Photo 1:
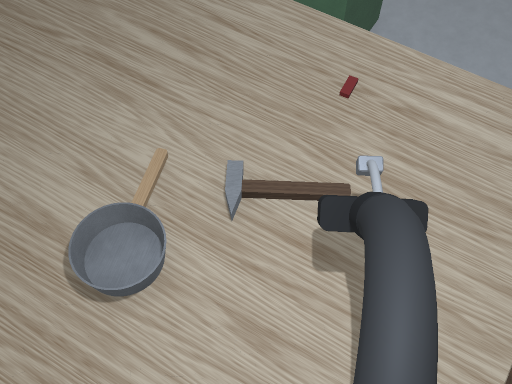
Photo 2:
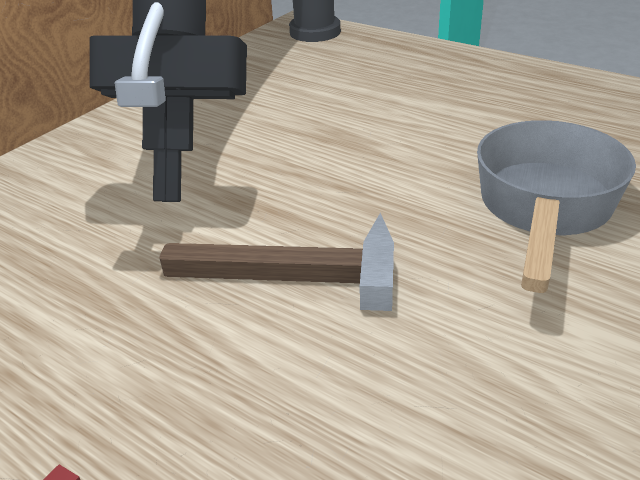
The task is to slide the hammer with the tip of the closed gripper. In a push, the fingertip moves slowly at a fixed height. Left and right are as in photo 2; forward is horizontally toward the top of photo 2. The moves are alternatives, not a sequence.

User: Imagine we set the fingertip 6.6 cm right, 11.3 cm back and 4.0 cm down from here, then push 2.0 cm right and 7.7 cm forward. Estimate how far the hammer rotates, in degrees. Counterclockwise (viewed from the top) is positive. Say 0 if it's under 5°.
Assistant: -26

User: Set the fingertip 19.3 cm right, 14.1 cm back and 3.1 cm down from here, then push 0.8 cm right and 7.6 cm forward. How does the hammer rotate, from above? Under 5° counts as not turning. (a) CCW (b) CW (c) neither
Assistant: c

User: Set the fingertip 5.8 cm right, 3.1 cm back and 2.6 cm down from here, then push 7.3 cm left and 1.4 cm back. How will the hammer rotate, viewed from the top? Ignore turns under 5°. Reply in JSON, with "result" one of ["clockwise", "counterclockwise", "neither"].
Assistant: {"result": "neither"}

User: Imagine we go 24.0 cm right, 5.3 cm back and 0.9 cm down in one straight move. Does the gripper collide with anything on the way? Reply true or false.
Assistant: false
